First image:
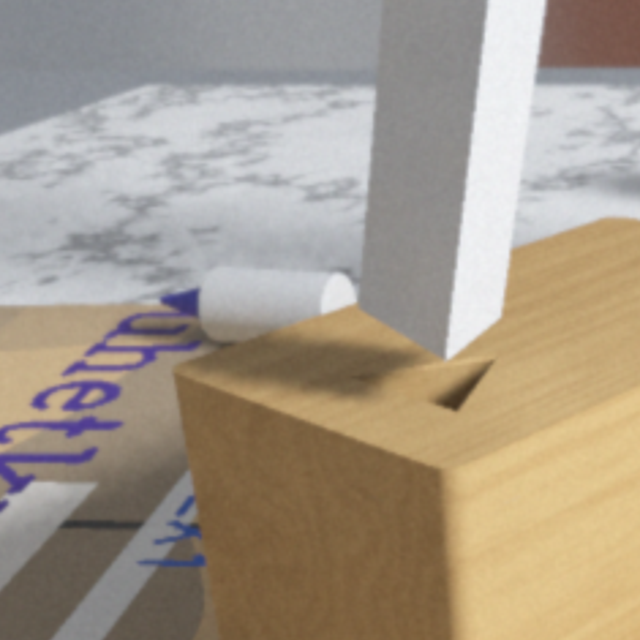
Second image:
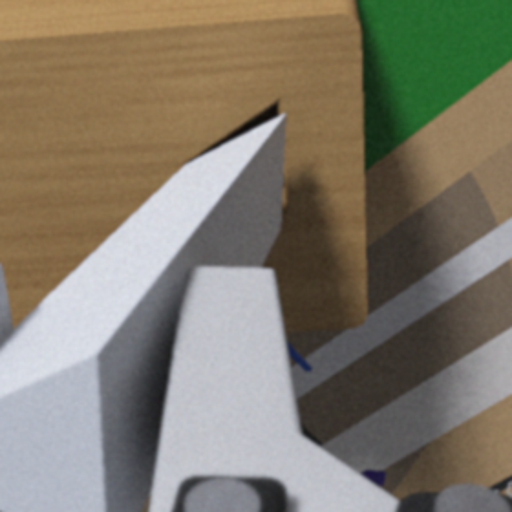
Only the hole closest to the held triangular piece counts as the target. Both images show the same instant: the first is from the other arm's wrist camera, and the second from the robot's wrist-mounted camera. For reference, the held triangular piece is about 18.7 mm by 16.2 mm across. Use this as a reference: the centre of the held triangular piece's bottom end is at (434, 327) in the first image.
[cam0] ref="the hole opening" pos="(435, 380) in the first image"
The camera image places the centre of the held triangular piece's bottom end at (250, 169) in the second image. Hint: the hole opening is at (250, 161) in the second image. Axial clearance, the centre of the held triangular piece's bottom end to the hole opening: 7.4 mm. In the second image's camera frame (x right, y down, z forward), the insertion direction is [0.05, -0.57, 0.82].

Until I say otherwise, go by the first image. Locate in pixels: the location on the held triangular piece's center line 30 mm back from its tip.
(463, 75)
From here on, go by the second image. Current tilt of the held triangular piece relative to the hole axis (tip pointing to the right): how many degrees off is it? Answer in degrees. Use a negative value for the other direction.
7.9
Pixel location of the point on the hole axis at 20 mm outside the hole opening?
(242, 210)
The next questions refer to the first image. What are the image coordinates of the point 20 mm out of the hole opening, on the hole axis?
(423, 223)
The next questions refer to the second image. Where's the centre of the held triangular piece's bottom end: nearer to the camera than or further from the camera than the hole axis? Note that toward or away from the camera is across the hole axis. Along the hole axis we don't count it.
nearer
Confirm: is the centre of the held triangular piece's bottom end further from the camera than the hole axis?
no
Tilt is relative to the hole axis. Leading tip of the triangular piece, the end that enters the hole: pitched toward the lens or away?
Away
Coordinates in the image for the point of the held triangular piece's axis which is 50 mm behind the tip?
(172, 273)
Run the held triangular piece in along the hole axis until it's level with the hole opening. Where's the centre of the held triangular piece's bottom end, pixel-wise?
(253, 153)
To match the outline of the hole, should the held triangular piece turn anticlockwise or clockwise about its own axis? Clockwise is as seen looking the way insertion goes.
anticlockwise
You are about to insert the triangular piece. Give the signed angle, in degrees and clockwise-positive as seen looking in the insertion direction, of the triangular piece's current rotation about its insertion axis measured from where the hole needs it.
+6.2°
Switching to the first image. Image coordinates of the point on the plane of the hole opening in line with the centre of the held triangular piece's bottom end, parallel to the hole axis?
(438, 383)
